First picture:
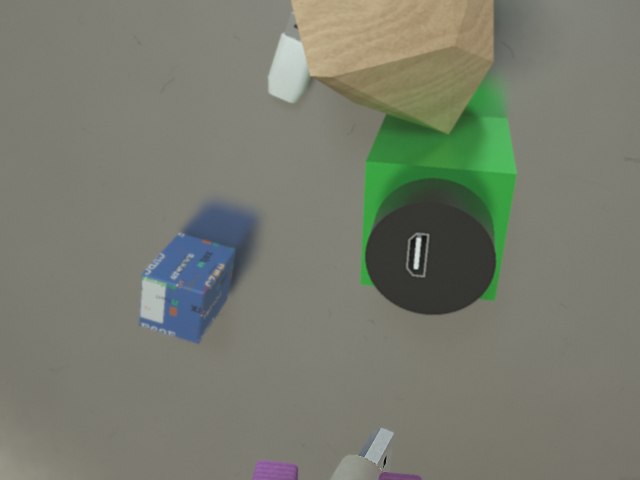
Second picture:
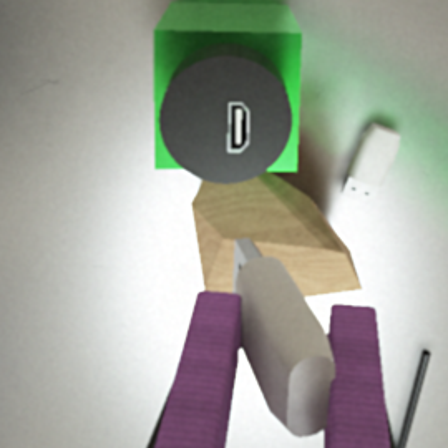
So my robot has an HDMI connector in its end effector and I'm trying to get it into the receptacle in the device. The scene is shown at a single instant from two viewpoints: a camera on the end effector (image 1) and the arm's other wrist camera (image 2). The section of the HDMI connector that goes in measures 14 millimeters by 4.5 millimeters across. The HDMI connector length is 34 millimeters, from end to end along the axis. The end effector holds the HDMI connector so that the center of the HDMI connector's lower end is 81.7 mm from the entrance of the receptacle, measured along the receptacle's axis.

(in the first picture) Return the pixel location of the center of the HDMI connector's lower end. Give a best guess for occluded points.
(381, 452)

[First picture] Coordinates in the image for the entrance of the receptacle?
(417, 254)

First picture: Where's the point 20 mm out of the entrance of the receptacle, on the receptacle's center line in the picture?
(411, 288)

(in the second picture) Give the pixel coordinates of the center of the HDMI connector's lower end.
(244, 272)

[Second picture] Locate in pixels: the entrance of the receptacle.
(238, 127)

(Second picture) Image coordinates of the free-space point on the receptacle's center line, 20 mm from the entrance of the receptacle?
(238, 151)

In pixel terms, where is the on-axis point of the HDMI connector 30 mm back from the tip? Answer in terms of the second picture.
(301, 379)

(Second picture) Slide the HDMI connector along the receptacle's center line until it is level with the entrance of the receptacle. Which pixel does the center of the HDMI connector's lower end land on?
(241, 126)

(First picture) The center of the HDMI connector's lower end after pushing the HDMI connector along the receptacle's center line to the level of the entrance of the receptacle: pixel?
(414, 255)

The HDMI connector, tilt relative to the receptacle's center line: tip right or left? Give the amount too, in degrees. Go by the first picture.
right, 15 degrees

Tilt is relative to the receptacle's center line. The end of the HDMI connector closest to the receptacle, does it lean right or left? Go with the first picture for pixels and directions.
It leans right.

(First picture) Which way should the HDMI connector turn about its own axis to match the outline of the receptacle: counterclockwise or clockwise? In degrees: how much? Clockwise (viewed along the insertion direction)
counterclockwise, 1 degree

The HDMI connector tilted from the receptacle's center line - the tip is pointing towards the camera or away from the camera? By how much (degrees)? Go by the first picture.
towards, 2 degrees

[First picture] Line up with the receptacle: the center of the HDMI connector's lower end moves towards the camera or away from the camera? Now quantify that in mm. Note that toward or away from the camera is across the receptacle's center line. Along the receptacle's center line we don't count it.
towards, 0.3 mm

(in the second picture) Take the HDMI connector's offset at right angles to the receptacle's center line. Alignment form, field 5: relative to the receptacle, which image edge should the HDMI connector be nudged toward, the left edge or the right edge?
Left edge

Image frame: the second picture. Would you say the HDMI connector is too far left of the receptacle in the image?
No
